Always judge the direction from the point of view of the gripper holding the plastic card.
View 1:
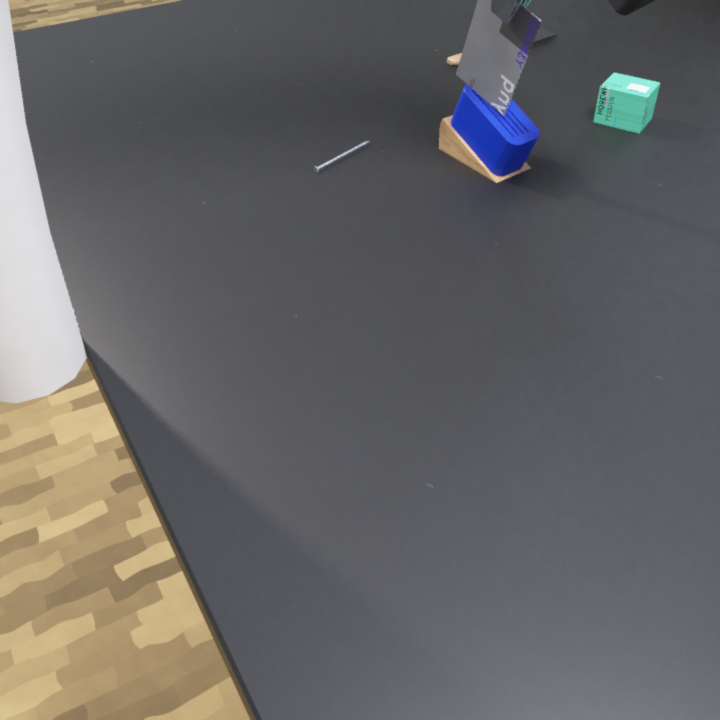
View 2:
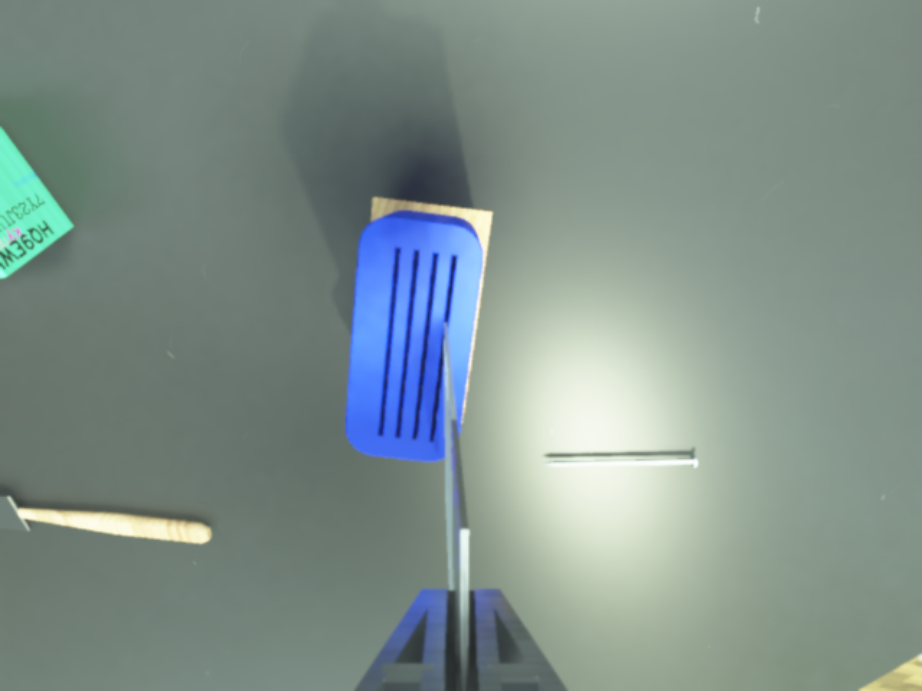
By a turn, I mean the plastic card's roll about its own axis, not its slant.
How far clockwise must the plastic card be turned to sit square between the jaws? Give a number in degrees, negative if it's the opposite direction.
-0.1
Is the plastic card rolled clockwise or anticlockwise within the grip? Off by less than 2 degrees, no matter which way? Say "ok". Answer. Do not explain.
ok
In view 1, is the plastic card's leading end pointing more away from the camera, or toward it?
away
